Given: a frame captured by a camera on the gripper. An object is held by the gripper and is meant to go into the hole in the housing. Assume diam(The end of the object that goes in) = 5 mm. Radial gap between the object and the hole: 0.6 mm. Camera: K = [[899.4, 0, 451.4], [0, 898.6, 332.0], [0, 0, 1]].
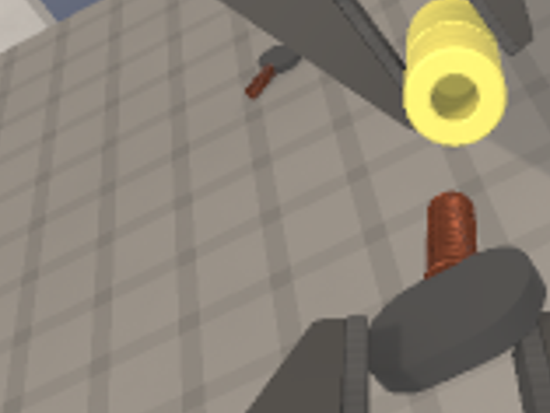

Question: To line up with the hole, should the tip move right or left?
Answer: right
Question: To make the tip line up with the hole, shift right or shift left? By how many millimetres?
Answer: 1.2 mm right
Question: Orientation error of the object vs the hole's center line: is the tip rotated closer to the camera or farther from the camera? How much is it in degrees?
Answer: 1° closer
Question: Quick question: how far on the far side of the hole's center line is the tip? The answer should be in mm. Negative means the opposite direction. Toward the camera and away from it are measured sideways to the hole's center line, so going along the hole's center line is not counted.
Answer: 0.3
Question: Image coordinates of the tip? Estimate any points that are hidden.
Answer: [451, 211]
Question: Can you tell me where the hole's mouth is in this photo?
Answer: [455, 99]
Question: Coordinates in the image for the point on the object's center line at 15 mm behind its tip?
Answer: [451, 296]
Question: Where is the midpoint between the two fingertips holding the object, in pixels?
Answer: [441, 334]
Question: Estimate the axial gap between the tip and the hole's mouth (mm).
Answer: 29.6
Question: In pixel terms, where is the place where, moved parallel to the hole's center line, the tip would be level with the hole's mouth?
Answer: [446, 102]
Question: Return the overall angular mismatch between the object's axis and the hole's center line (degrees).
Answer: 2
